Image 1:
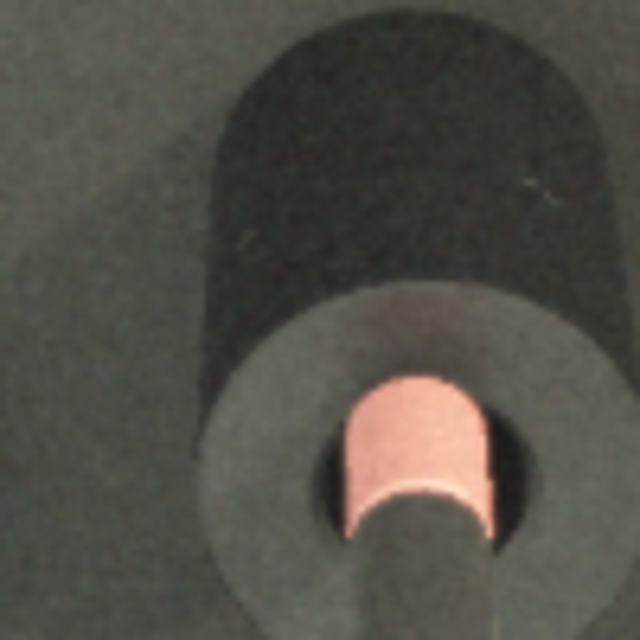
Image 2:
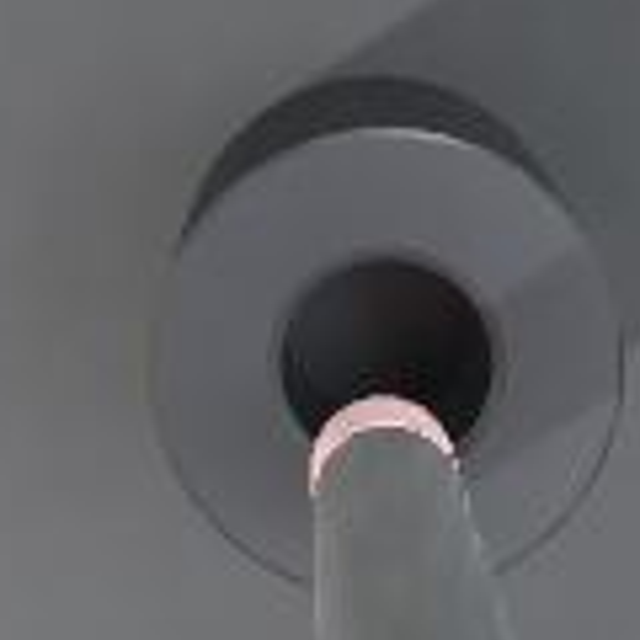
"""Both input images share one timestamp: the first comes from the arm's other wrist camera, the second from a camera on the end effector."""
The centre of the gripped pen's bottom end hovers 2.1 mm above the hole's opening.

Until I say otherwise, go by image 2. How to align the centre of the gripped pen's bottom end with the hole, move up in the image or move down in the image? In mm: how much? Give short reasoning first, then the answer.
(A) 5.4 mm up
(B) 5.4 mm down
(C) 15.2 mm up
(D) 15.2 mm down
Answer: Leading end at (382, 465), hole at (386, 367)
Gap along the axis ≈ 2.1 mm
Pushed straight in, it lands at (382, 458)
Its miss has a component of 91.6 px down in the image
Scale that way ≈ 16.87 px/mm
Offset = 91.6 / 16.87 = 5.4 mm
Answer: A

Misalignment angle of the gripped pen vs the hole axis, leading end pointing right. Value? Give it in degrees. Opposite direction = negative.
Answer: 0

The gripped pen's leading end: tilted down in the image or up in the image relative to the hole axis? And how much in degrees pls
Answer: down, 3°
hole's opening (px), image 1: (426, 494)
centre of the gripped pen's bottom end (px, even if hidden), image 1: (415, 430)
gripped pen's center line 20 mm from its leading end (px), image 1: (422, 605)
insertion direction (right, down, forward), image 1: [-0.04, -0.45, 0.89]
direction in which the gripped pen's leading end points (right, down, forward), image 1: [-0.04, -0.49, 0.87]
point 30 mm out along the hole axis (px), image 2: (396, 458)
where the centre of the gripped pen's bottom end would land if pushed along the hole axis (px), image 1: (414, 414)
